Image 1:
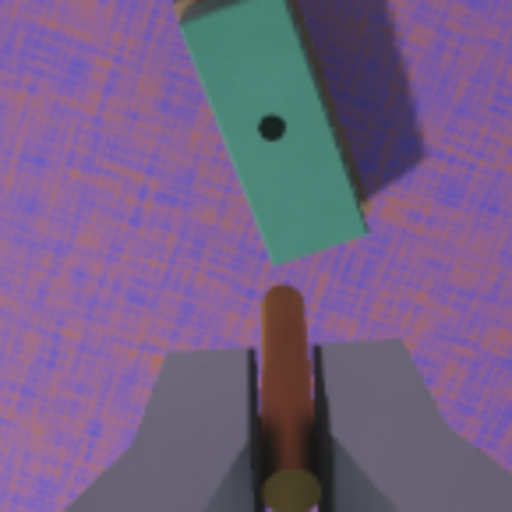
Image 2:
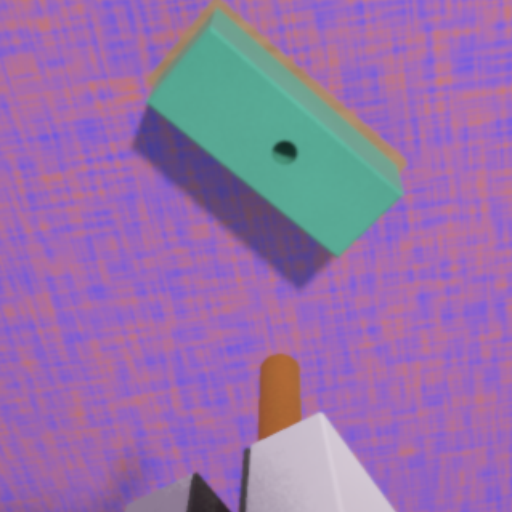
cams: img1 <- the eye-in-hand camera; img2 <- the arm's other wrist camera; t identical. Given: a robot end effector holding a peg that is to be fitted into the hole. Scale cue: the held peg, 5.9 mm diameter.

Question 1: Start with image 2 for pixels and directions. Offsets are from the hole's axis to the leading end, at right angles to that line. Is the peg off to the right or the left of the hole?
It's off to the right.

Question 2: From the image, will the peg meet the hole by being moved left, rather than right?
Yes
